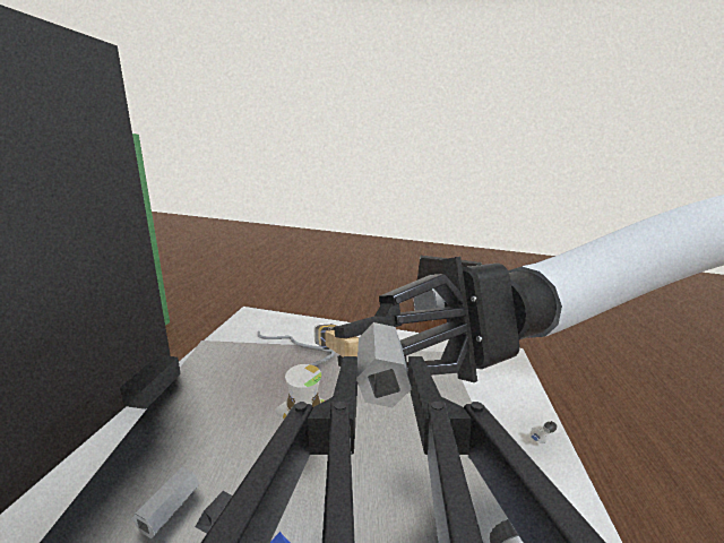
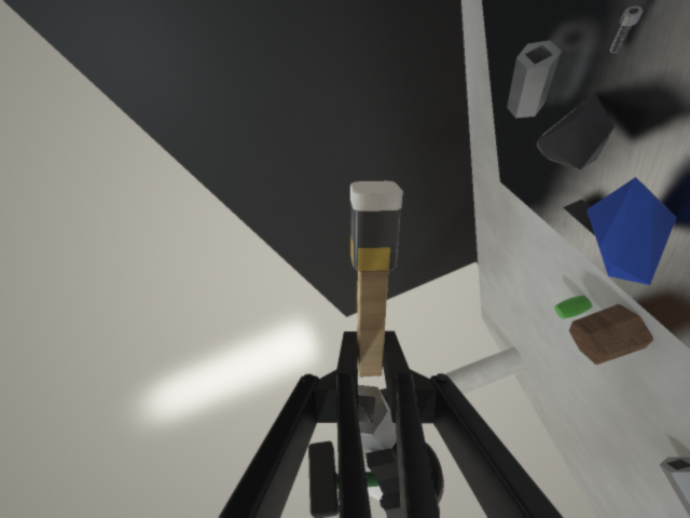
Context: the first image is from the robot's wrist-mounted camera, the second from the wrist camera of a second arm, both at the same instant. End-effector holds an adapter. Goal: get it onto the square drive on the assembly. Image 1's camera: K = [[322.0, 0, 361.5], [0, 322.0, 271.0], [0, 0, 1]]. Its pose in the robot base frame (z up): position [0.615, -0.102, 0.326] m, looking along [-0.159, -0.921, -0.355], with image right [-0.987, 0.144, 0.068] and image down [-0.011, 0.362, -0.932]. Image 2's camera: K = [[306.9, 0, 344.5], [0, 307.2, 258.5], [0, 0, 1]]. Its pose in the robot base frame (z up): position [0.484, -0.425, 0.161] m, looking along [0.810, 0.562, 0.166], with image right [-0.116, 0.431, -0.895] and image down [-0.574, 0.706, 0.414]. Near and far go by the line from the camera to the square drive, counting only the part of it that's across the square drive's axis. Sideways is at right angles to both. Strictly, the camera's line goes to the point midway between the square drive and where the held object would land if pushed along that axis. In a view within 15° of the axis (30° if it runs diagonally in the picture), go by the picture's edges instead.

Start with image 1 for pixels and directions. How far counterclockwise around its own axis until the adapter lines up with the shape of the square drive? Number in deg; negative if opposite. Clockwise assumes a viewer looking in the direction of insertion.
-18

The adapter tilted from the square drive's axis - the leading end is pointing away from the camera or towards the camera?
away

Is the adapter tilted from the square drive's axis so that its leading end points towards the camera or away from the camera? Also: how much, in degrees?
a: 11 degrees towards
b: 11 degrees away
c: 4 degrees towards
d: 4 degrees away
b

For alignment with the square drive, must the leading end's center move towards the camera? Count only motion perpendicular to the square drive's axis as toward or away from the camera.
yes

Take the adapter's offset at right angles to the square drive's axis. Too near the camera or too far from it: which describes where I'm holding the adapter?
Too far from it.

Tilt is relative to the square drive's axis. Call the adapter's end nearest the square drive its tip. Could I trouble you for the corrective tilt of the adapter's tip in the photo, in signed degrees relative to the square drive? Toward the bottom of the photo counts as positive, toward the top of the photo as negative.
+23°

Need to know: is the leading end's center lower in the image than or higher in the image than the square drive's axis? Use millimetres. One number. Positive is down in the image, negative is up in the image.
-10.1

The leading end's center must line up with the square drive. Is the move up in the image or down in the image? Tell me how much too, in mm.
down, 10.1 mm

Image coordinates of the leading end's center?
[380, 342]

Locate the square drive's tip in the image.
[354, 348]

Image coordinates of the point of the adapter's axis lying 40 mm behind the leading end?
[383, 375]

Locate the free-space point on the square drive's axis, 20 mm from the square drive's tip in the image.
[364, 353]

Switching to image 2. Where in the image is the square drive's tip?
[368, 370]

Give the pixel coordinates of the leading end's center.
[362, 408]

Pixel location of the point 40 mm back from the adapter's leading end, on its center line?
[376, 427]

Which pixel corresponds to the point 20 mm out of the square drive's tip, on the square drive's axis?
[368, 395]

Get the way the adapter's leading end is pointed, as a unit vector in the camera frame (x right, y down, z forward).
[-0.27, -0.65, -0.71]

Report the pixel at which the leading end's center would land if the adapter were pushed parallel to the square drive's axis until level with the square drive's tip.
[362, 389]

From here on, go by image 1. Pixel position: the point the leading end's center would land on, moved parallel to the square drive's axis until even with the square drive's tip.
[372, 339]
